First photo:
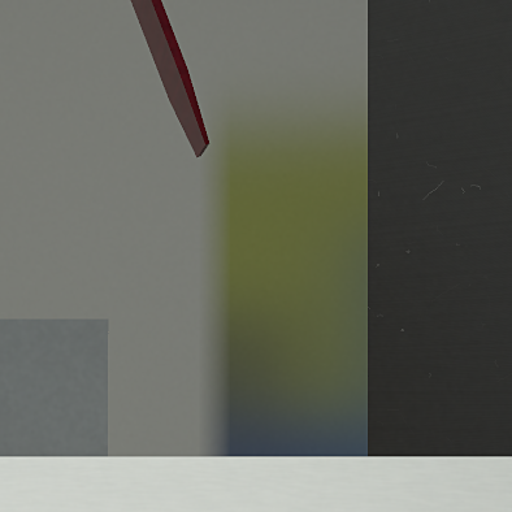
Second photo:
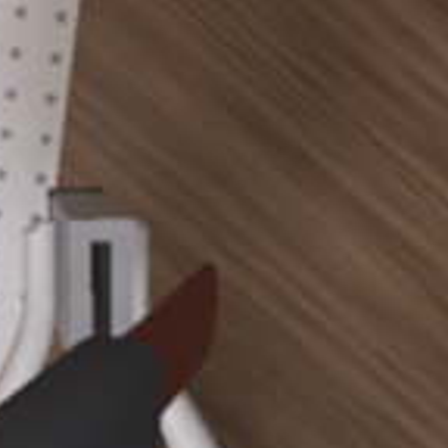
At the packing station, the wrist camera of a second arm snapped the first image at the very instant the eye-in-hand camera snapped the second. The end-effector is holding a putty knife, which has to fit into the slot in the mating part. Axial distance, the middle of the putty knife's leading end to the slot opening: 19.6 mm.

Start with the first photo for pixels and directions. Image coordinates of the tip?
(203, 150)
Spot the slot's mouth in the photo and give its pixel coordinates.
(49, 319)
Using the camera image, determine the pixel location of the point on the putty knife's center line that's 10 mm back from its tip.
(171, 70)
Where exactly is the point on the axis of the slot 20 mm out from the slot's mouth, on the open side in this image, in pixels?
(49, 145)
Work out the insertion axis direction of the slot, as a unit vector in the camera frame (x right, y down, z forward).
[0.00, 1.00, 0.04]
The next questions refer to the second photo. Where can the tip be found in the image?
(215, 301)
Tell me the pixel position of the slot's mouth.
(101, 291)
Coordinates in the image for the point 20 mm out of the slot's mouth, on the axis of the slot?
(114, 313)
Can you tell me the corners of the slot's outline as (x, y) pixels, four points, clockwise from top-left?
(90, 241), (112, 241), (112, 340), (91, 340)
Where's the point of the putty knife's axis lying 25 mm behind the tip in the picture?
(189, 329)
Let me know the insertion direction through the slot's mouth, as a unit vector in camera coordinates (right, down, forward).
[0.00, -0.18, 0.98]
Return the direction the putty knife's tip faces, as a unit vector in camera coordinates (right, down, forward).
[0.36, -0.16, 0.92]
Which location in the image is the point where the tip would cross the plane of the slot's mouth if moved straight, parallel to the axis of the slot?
(194, 280)
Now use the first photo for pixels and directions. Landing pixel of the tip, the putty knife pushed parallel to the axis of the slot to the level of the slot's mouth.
(202, 319)
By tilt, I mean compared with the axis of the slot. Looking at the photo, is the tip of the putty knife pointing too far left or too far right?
It's pointing too far right.
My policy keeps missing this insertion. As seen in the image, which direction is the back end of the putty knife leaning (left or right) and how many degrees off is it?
Left, 21 degrees
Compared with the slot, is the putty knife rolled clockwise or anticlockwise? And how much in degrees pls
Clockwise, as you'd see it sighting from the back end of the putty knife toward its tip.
Clockwise, 1°
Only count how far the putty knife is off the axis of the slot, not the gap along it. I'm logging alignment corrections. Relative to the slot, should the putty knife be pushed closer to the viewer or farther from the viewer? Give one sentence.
It should be pushed closer to the viewer.
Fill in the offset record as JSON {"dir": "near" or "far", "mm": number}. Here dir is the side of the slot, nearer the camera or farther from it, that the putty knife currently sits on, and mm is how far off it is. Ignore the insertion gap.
{"dir": "far", "mm": 2.8}
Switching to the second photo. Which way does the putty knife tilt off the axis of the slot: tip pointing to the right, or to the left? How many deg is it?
Right, 21°
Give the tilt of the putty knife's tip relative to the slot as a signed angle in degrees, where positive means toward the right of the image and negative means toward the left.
+21°
